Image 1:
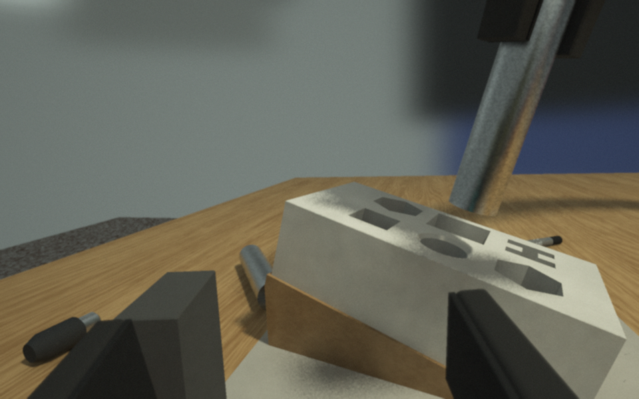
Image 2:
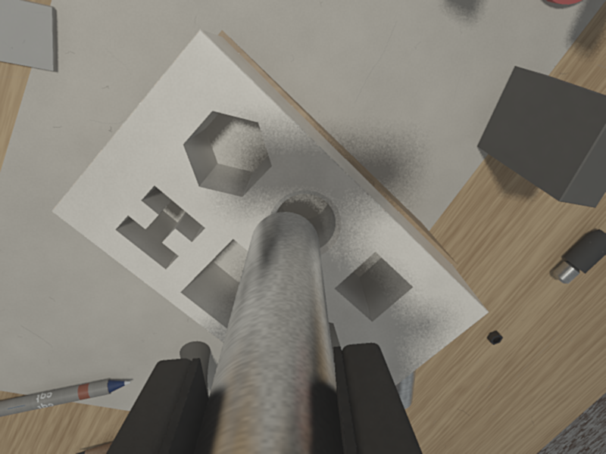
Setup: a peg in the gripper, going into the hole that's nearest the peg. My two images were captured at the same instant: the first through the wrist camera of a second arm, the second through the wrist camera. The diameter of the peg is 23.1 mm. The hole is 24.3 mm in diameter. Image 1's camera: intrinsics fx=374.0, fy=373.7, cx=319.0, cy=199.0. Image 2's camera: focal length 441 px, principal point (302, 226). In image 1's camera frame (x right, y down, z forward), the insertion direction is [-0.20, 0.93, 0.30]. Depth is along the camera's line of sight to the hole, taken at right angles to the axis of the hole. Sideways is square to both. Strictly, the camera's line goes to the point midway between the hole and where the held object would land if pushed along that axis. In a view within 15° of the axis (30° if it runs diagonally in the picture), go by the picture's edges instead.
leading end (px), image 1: (472, 206)
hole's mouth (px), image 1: (444, 244)
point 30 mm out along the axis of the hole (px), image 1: (463, 189)
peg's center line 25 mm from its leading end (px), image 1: (489, 158)
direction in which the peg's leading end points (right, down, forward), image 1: [-0.20, 0.93, 0.30]
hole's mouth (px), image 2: (305, 225)
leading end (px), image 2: (285, 244)
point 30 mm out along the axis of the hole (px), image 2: (306, 257)
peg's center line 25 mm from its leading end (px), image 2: (282, 277)
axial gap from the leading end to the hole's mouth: 22.5 mm
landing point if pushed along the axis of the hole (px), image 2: (286, 221)
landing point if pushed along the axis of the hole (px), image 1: (458, 247)
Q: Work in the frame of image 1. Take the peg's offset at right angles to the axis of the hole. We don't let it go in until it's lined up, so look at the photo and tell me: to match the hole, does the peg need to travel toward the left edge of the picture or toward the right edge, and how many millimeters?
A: Toward the left edge, 6.5 mm
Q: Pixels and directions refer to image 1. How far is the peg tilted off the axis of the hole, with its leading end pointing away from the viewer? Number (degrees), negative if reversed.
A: 0
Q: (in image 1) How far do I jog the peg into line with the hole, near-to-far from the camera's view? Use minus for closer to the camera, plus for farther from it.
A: -3.3 mm
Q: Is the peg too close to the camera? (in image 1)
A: No.
